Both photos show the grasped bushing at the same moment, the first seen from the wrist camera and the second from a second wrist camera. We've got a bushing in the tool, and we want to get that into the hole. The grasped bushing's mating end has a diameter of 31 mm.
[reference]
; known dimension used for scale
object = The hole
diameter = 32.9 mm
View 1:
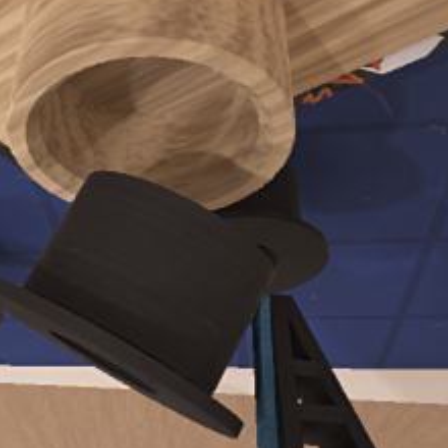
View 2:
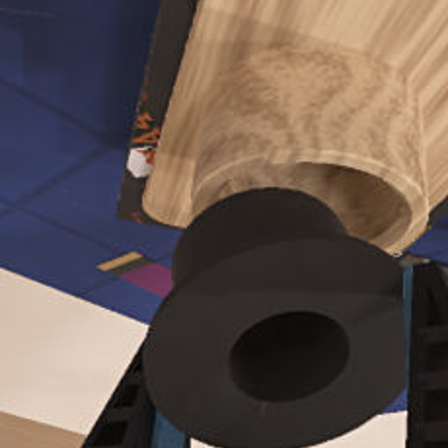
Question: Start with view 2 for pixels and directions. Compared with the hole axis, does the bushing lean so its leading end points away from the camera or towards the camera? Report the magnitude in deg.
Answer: Away, 27°
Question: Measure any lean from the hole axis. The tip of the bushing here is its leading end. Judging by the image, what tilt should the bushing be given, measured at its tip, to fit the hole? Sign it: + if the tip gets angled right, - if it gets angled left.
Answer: 13°
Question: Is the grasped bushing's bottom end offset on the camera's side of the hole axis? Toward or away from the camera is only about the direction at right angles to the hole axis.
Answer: Yes
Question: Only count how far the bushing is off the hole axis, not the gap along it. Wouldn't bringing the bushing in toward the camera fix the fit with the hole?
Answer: No
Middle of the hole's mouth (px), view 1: (146,144)
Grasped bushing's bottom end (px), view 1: (176,229)
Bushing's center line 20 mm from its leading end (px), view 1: (111,346)
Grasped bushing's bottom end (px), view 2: (261,265)
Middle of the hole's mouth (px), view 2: (307,220)
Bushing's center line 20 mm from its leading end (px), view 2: (285,346)
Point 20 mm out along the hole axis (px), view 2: (303,323)
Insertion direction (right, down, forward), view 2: [0.08, -0.88, 0.47]
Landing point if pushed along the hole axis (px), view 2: (264,211)
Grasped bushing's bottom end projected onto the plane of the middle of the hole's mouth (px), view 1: (177,170)
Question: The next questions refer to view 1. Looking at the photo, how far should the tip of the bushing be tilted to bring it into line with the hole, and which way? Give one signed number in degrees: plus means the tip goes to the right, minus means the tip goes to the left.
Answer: -27°
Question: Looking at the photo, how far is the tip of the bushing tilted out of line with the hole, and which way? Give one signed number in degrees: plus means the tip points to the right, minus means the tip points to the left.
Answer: 27°
